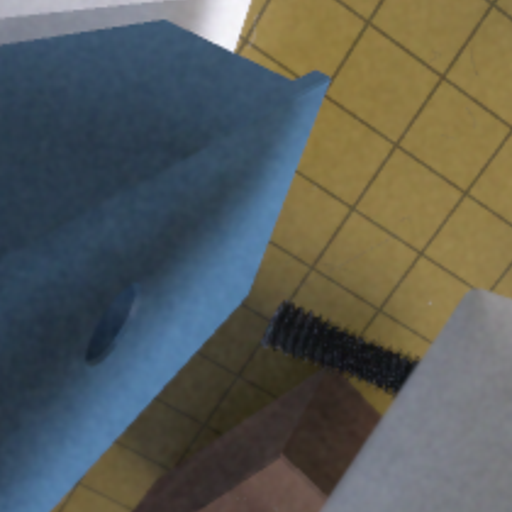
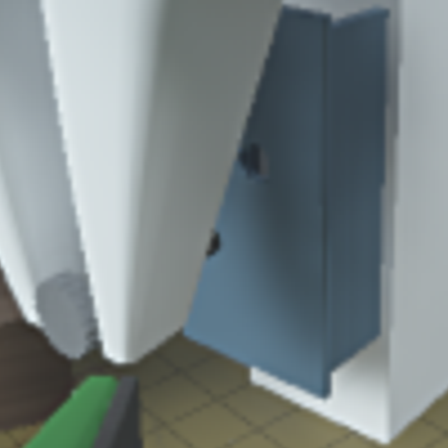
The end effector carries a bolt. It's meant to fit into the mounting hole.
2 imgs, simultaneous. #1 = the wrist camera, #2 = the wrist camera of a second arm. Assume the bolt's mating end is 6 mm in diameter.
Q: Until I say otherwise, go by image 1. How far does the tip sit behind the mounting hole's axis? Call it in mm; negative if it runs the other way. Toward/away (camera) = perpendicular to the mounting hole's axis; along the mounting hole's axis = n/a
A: +10.8
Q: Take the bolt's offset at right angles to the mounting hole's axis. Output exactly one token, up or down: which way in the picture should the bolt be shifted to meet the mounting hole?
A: down
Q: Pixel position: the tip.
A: (273, 322)
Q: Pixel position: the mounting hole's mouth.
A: (115, 324)
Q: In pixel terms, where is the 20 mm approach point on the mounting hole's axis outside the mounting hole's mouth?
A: (319, 405)
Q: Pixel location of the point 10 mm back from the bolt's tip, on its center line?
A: (357, 357)
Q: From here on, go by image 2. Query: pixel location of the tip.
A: (210, 238)
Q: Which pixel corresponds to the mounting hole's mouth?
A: (253, 163)
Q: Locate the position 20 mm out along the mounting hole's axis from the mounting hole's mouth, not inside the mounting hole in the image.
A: (179, 198)
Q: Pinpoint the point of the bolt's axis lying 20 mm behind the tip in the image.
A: (134, 280)
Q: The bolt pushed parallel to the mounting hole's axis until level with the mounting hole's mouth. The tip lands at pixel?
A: (249, 218)
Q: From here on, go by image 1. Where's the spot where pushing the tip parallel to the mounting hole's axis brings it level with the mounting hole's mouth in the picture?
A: (175, 281)
